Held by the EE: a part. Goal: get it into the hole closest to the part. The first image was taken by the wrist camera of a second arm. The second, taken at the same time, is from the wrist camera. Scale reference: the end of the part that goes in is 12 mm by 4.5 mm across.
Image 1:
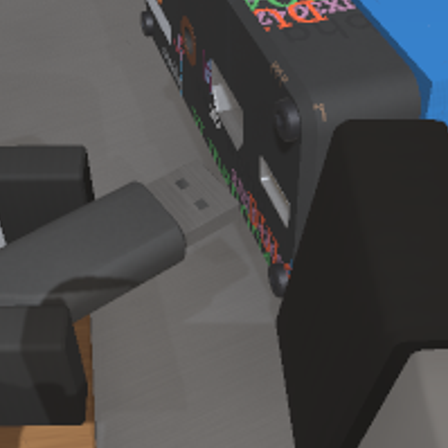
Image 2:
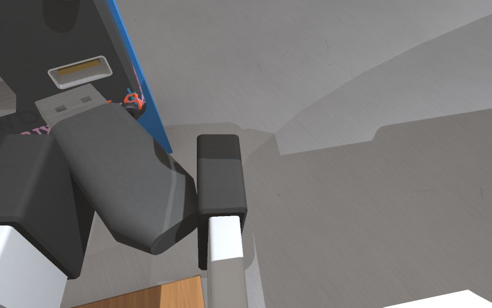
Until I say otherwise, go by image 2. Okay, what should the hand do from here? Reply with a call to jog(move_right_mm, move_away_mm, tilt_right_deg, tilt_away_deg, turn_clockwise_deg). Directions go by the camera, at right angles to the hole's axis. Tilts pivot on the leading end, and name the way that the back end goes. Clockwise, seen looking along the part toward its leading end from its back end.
jog(3.7, -1.6, -18, 6, -10)

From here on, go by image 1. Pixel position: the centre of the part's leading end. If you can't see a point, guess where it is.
(218, 188)

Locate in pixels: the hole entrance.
(274, 191)

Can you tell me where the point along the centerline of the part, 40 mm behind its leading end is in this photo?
(5, 302)

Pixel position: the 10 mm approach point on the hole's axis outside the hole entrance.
(217, 204)

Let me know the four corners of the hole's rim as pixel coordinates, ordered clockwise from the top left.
(261, 157), (288, 204), (287, 227), (260, 179)

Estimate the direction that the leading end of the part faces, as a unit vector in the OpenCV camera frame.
[0.79, -0.42, 0.46]

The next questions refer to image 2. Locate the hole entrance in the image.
(81, 72)

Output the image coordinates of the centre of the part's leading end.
(66, 99)

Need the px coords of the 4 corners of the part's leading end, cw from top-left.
(33, 101), (90, 82), (95, 98), (42, 117)

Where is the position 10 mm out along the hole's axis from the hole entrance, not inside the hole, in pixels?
(85, 97)

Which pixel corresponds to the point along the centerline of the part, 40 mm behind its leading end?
(164, 217)

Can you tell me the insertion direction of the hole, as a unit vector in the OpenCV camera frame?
[-0.40, -0.72, 0.57]

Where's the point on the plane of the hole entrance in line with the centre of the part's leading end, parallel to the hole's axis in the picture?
(64, 78)

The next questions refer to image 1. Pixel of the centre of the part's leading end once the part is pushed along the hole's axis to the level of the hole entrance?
(265, 177)

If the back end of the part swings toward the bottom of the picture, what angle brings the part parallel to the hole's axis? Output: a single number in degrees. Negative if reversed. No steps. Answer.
-14

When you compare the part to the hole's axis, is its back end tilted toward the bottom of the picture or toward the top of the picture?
Down
